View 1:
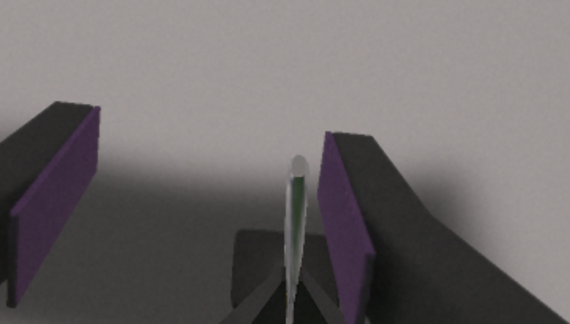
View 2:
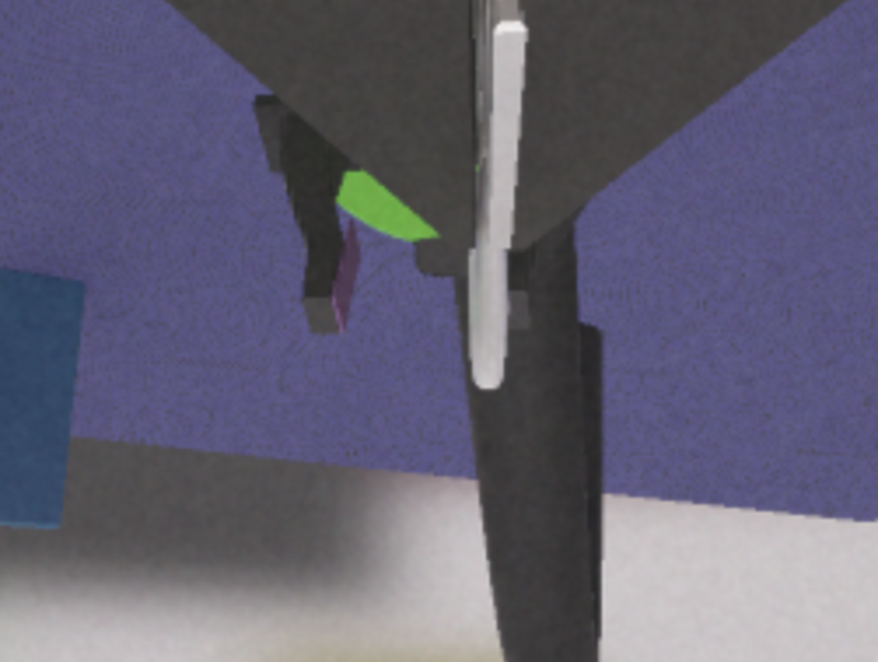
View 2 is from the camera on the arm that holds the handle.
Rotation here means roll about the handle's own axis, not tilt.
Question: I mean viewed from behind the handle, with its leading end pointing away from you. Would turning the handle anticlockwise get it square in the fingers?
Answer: No
